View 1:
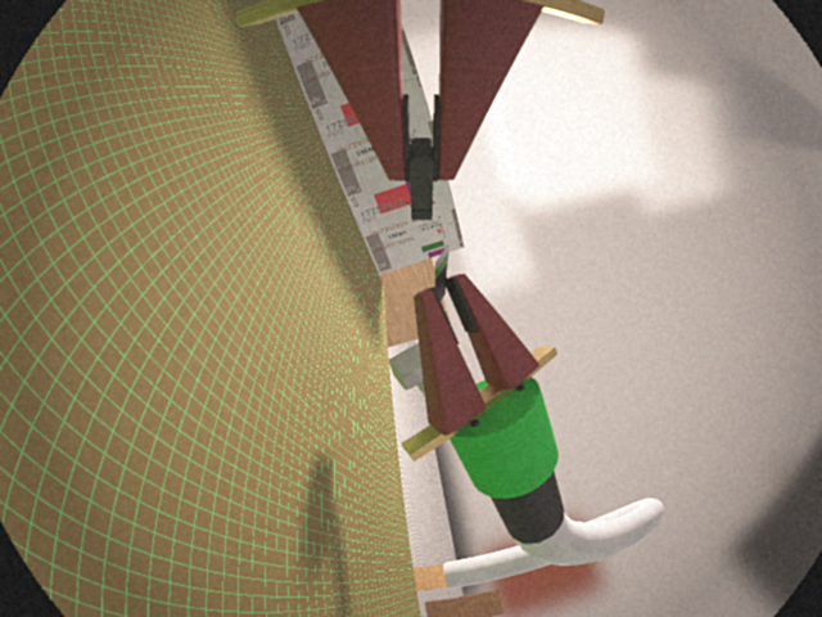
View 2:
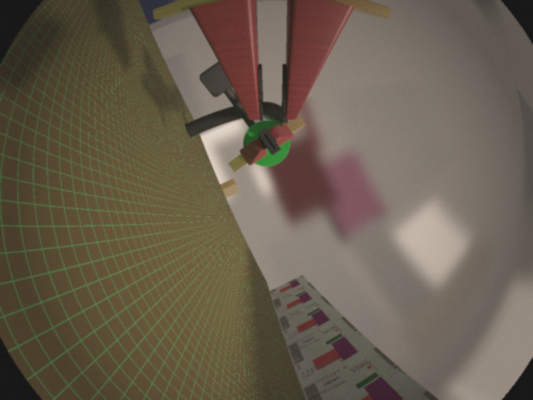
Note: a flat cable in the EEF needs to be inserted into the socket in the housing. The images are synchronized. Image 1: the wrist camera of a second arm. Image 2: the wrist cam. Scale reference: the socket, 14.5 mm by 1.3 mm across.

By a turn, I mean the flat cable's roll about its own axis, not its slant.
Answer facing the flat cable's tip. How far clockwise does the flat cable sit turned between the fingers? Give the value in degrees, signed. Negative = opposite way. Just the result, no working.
-29
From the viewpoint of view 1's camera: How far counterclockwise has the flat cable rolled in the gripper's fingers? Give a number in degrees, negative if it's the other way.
29
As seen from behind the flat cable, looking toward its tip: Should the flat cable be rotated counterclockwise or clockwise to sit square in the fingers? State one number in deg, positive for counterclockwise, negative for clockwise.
29
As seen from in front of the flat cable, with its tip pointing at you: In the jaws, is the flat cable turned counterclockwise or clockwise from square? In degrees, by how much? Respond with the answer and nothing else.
Counterclockwise, 29°
